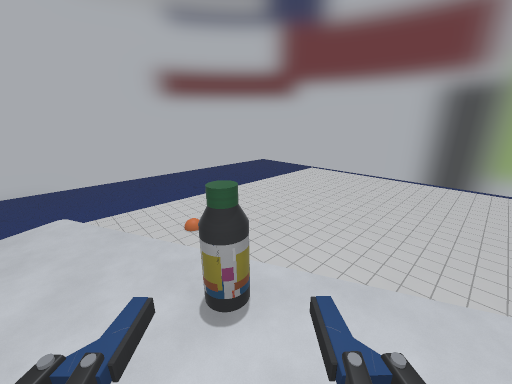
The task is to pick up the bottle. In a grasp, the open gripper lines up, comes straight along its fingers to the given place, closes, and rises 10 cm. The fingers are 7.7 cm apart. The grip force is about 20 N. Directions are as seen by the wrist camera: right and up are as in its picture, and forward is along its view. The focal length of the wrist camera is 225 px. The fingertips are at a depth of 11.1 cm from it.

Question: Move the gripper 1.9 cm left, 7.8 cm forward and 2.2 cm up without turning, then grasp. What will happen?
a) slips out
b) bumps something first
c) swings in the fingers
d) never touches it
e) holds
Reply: a
